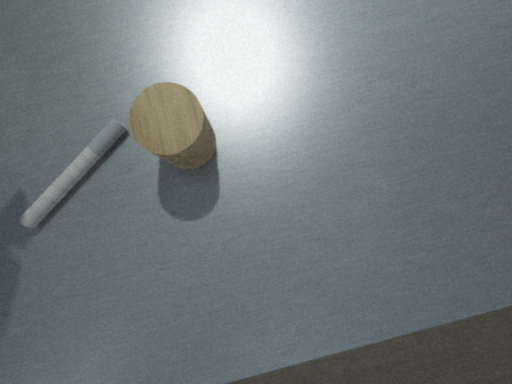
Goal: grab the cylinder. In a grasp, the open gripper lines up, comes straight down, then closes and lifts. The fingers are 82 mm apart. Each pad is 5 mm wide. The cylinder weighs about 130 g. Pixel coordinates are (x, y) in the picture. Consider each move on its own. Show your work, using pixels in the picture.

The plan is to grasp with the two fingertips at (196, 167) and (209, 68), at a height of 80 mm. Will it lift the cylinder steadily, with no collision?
Way in: clear.
Between the pads: nothing. They close 5 mm short of it.
Answer: No

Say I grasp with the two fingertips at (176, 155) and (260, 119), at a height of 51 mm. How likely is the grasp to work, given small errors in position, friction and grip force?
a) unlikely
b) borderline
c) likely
Way in: a finger hits the cylinder at (169, 151).
Answer: a
